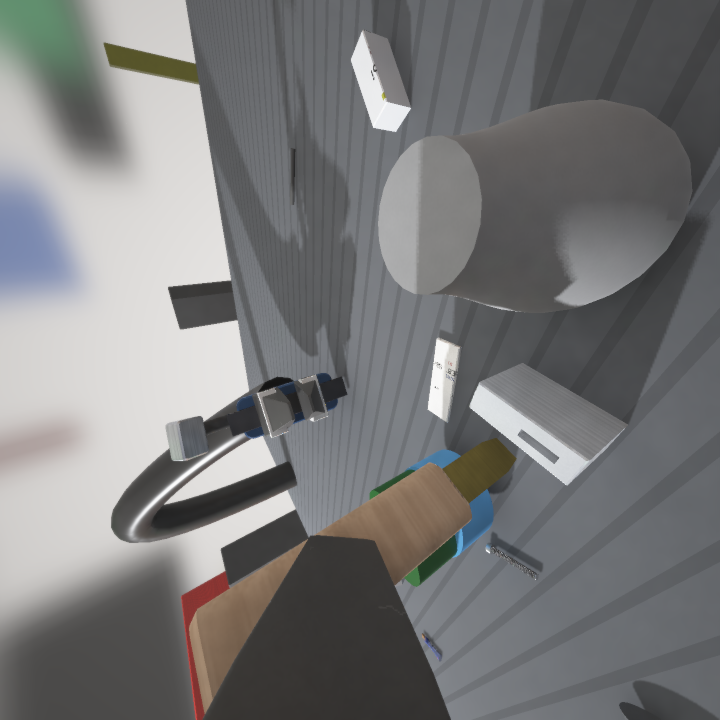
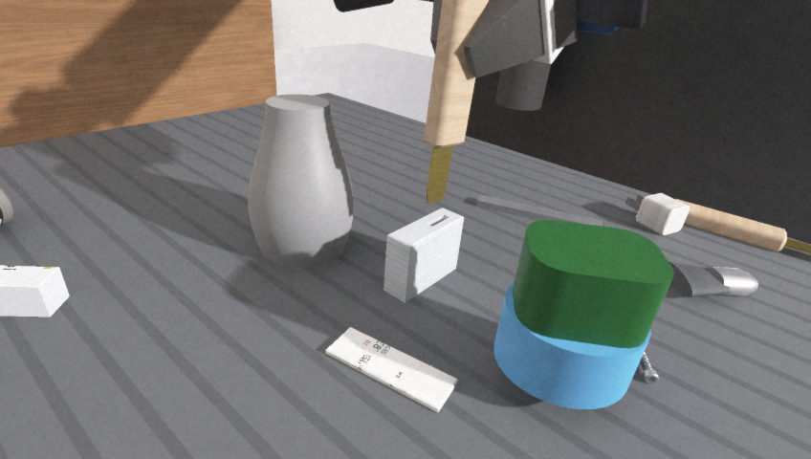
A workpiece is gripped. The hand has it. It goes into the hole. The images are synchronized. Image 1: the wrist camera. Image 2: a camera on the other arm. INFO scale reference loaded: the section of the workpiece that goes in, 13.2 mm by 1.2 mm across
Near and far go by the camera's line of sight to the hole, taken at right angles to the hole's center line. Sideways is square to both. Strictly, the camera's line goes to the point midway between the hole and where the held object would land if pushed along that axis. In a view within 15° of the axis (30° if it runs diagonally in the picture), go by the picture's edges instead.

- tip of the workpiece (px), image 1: [506, 448]
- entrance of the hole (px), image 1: [537, 445]
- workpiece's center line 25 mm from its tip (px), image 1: [464, 478]
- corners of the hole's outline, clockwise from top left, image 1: [521, 428], [559, 457], [554, 464], [517, 435]
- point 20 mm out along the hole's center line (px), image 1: [508, 466]
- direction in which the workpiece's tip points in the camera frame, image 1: [0.83, -0.28, 0.49]
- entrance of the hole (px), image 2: [438, 220]
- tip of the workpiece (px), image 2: [434, 202]
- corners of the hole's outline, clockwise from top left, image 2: [426, 223], [443, 214], [449, 217], [432, 226]
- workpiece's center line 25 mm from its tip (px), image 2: [441, 158]
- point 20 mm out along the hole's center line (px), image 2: [442, 188]
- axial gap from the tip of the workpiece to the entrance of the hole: 13 mm
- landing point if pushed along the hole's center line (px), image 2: [431, 223]
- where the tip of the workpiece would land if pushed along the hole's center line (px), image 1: [524, 435]

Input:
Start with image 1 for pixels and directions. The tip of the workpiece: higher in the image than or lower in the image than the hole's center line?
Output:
higher

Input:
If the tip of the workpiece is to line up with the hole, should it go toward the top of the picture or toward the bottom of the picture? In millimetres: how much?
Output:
down, 6 mm

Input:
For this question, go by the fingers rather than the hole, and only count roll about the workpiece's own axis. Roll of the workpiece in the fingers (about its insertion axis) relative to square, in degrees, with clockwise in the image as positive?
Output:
11.5°

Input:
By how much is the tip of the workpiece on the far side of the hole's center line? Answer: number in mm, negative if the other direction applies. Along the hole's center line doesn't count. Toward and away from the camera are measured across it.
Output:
1

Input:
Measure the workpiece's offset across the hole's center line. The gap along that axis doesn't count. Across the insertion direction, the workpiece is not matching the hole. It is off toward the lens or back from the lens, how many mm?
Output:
Back from the lens, 1 mm.

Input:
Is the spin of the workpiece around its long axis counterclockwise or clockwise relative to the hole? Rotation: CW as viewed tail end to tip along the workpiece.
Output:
clockwise

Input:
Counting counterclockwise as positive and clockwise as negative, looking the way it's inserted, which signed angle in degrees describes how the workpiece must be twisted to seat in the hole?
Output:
11.5°

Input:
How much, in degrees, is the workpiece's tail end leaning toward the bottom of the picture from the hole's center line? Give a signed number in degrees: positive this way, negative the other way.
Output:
1.5

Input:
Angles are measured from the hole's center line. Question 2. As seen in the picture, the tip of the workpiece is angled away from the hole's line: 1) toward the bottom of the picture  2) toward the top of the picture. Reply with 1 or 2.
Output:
2
